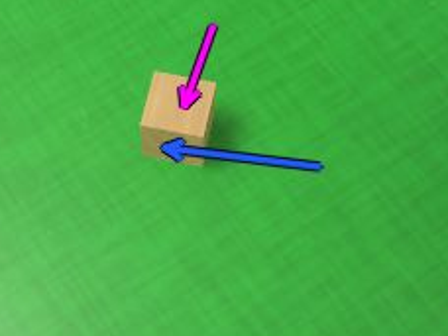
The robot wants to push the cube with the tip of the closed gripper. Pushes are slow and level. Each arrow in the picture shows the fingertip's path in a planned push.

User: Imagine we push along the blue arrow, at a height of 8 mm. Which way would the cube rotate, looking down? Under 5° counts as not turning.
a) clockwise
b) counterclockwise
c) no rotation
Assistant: a
